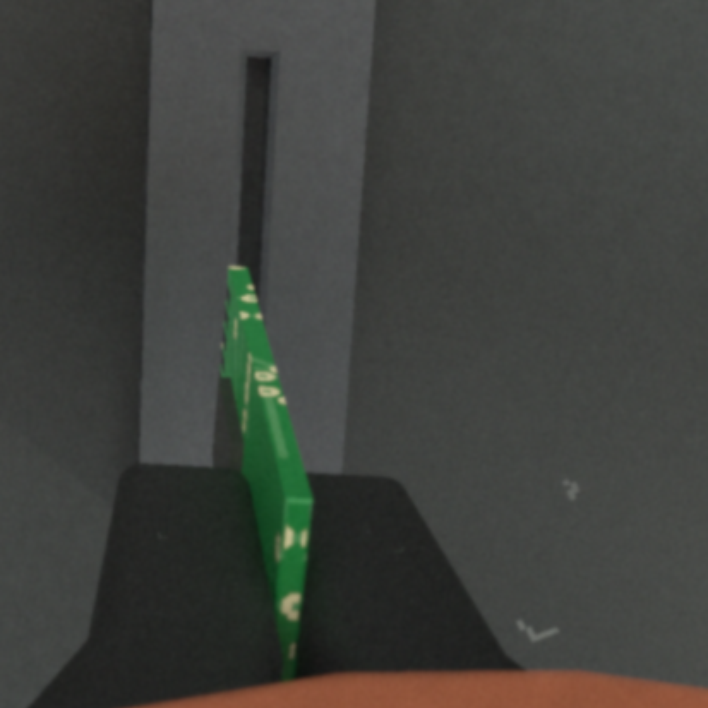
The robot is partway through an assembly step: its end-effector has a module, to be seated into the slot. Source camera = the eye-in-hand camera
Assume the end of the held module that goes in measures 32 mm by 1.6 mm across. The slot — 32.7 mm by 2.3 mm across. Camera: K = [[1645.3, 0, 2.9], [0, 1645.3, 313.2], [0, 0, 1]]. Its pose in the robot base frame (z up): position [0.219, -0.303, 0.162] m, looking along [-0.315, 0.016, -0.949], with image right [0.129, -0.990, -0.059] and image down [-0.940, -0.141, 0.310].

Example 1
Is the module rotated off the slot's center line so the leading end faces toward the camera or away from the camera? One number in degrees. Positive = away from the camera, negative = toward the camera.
0
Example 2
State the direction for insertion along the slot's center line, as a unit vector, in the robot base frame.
[0.00, 0.00, -1.00]
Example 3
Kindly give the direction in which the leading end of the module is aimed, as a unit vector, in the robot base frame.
[0.00, 0.00, -1.00]
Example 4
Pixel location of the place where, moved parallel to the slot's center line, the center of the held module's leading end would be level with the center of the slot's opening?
x=212, y=377
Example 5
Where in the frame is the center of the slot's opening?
x=251, y=229
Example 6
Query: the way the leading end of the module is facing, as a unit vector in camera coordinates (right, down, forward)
[0.06, -0.31, 0.95]
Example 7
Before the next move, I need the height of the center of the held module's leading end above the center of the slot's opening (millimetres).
15.7 mm
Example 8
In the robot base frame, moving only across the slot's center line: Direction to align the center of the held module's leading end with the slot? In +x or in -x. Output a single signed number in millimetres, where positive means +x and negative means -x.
15.3
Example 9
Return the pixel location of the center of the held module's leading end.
x=223, y=438
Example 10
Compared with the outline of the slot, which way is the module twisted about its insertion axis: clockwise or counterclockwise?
It's twisted clockwise.
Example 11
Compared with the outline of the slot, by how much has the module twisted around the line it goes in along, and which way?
Clockwise, 2°.
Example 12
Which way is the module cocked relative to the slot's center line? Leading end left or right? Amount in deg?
0°
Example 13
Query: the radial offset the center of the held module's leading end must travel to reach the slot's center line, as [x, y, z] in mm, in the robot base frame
[15.3, -1.1, 0.0]
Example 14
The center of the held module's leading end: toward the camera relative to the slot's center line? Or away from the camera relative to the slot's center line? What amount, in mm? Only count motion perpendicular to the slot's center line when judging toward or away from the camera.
Away, 13.7 mm
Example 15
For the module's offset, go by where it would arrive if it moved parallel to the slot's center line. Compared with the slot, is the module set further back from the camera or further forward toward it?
Further back
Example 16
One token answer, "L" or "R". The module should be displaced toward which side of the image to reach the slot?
R
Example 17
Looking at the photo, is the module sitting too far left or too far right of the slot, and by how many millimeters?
Too far left, 6.9 mm
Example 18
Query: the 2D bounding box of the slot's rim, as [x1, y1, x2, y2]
[231, 58, 272, 390]
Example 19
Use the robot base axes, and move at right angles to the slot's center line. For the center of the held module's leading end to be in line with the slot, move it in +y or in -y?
-y
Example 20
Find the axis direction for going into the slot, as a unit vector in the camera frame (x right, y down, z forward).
[0.06, -0.31, 0.95]
